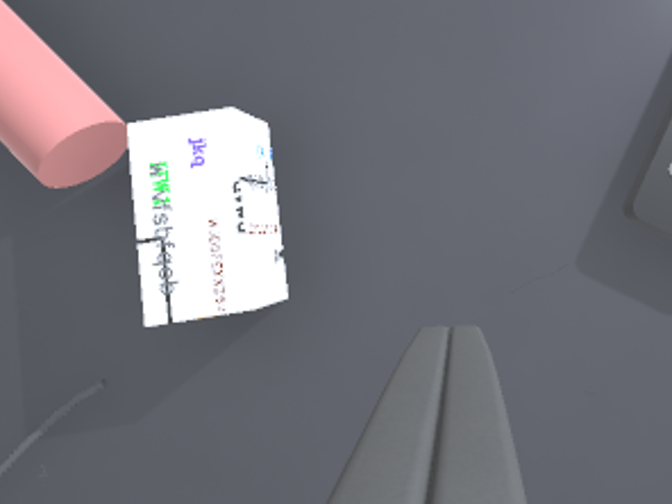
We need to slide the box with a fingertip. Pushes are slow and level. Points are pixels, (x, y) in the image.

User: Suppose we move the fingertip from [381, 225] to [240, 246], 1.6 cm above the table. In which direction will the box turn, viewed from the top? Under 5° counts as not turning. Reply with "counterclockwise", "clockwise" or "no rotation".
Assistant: clockwise
